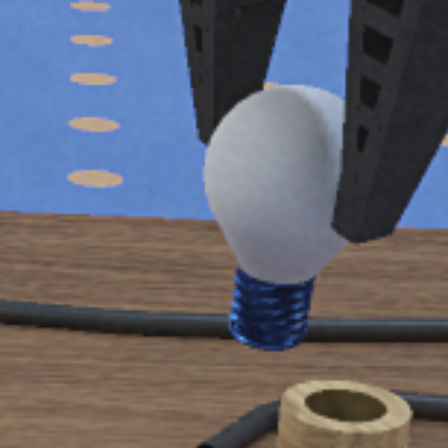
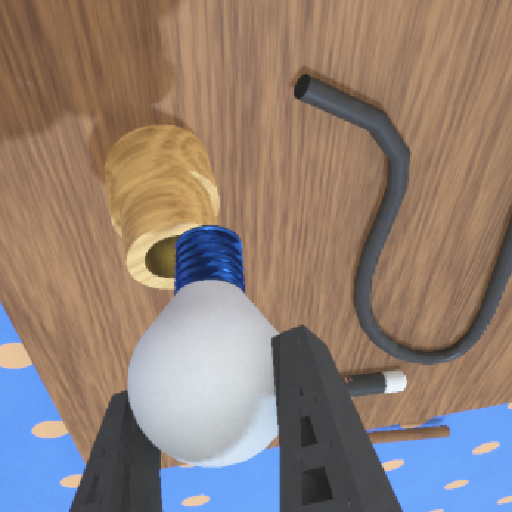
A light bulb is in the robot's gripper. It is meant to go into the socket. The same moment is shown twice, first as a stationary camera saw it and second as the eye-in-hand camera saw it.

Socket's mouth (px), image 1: (345, 405)
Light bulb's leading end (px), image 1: (266, 332)
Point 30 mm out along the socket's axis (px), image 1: (364, 244)
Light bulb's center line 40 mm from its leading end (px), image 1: (299, 128)
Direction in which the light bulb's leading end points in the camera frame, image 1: [-0.07, 0.85, 0.52]
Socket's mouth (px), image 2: (175, 257)
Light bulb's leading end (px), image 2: (208, 245)
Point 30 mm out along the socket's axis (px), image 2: (198, 366)
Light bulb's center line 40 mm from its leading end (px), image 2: (212, 426)
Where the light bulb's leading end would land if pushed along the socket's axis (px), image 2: (199, 208)
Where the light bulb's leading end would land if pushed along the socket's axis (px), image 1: (261, 388)
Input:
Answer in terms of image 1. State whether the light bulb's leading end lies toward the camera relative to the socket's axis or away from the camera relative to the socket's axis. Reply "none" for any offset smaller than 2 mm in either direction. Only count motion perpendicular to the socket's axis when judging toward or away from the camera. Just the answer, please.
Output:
Away
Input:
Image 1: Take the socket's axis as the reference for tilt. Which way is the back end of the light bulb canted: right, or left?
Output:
It's canted right.
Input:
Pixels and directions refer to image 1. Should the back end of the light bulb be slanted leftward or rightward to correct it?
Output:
It should be slanted leftward.
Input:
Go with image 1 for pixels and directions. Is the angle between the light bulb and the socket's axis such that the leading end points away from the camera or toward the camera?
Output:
Away
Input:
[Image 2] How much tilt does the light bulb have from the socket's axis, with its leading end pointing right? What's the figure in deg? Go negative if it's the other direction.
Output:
10
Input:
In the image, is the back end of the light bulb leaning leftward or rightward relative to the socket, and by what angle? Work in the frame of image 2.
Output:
Leftward, 10°
